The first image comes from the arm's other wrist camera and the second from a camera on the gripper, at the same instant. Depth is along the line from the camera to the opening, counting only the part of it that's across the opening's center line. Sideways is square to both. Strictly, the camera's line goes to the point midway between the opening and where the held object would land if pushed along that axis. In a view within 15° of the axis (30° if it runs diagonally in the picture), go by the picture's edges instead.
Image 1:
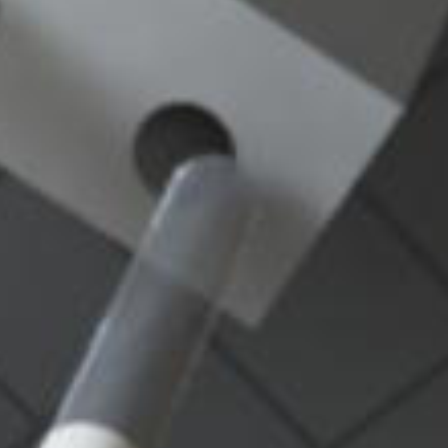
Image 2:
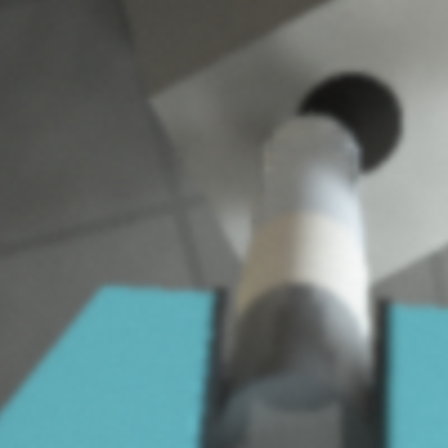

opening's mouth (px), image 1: (183, 155)
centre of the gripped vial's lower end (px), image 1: (217, 193)
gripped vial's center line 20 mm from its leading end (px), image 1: (171, 294)
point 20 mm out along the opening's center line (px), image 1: (138, 220)
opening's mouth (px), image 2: (349, 125)
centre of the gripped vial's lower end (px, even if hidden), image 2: (310, 161)
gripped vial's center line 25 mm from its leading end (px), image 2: (307, 210)
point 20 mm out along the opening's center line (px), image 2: (380, 182)
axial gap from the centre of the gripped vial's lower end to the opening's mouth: 3.9 mm
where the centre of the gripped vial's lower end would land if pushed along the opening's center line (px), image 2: (306, 150)
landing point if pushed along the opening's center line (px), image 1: (225, 180)
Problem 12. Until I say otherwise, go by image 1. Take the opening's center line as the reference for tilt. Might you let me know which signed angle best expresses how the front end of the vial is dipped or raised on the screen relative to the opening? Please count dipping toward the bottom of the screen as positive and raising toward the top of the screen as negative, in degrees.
-11°
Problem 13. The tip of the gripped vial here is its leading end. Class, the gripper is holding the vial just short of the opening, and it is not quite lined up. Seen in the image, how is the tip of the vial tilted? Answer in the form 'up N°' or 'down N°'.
up 11°
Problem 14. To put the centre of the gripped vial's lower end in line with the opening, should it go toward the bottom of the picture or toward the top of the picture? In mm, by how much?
2.4 mm up
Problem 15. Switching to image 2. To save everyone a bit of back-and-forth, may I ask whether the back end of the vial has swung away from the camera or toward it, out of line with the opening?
Toward
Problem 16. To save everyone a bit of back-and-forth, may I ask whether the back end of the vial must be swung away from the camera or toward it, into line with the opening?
Away
